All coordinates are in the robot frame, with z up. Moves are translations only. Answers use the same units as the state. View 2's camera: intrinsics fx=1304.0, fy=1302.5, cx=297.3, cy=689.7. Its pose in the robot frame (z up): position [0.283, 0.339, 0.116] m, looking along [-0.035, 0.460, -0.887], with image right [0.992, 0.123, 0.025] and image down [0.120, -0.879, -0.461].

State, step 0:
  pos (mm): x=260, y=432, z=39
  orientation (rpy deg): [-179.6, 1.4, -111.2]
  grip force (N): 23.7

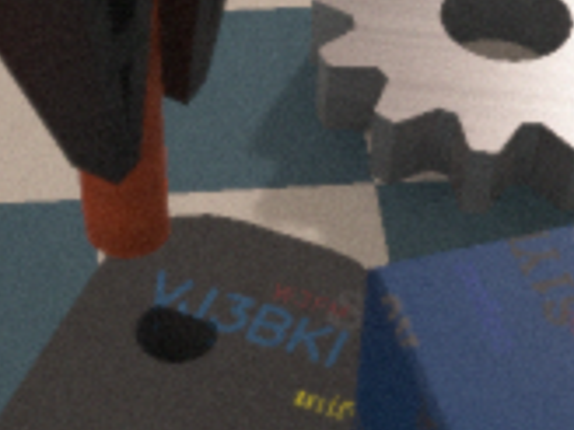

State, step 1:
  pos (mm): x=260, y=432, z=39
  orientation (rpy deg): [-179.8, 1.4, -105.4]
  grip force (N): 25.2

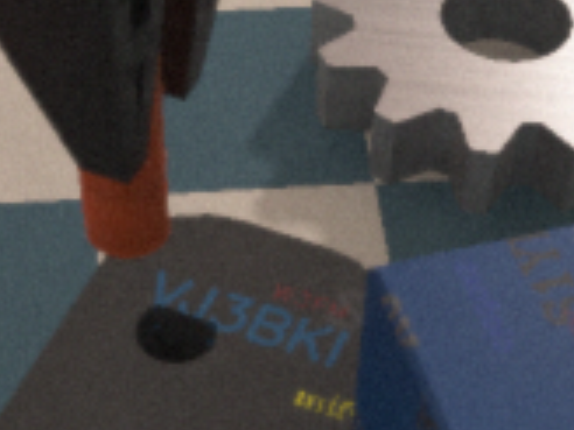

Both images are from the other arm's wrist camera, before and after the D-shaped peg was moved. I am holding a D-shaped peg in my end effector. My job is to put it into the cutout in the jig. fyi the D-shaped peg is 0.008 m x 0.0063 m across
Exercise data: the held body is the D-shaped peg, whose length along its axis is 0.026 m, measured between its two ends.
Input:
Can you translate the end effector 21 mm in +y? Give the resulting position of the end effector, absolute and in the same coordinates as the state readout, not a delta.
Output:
x=260, y=453, z=39
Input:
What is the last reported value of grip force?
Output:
25.2 N
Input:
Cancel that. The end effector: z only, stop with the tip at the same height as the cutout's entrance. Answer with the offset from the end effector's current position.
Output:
x=0, y=0, z=-12
